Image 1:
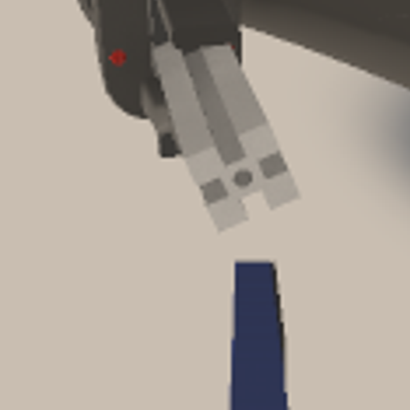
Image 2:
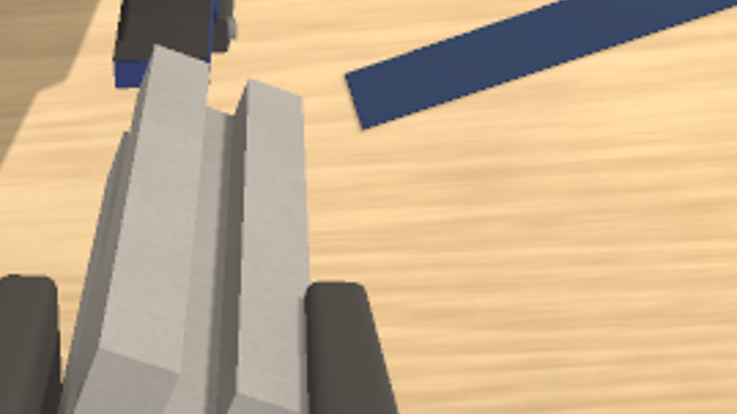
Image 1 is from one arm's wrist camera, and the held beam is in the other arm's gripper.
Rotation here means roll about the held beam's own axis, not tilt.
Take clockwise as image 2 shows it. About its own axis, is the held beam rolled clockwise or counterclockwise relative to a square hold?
clockwise
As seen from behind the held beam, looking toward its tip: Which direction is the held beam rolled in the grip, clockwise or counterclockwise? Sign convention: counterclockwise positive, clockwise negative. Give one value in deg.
-20
